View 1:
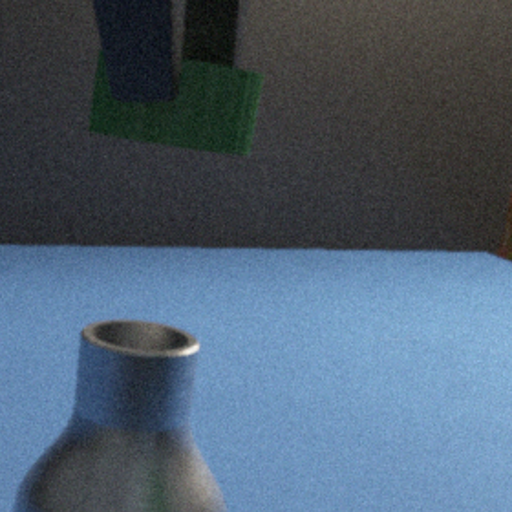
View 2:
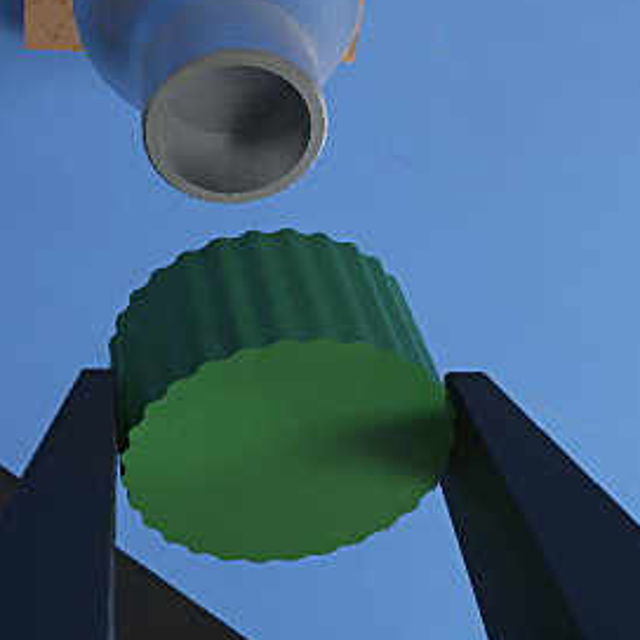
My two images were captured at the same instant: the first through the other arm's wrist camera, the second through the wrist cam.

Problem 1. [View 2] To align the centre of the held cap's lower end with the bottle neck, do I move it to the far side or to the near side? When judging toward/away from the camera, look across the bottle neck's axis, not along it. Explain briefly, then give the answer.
View 2: leading end at (258,346), bottle neck at (234,131)
View 1: leading end at (168,142), bottle neck at (140,335)
Let g be the gap along the axis, d the offset away from view 2's camera, and s the offset to the right in view 2
s ≈ -0.6 mm
In view 2 it looks 24.2 mm out along the axis: 0.54 g + 0.84 d = 24.2
In view 1 it looks 40.1 mm out along the axis: 0.96 g - 0.05 d + 0.28 s = 40.1
Solving: g = 42.0 mm, d = 1.8 mm
Final answer: Near side
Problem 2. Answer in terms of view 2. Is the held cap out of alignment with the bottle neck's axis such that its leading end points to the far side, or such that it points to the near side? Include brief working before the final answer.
Leading end at (258,346)
10 mm back along its center line: (276,414)
If it were straight, that would be at (267,413)
The difference has a component of 2.3 px to the far side
At about 6.69 px/mm, that's 2.3 / 6.69 = 0.3 mm
Its back end leans asin(0.3 / 10) = 2° that way, so its leading end points to the near side
Final answer: Near side
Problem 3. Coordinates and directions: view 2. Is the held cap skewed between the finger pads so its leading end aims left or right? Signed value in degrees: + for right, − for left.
-6
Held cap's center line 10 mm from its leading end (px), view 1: (176,92)
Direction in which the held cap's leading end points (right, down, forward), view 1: [-0.14, 0.95, 0.29]
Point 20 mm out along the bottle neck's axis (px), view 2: (245,215)
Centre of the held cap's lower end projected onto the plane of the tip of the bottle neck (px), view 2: (231,142)
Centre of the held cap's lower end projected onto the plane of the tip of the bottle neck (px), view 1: (146,337)
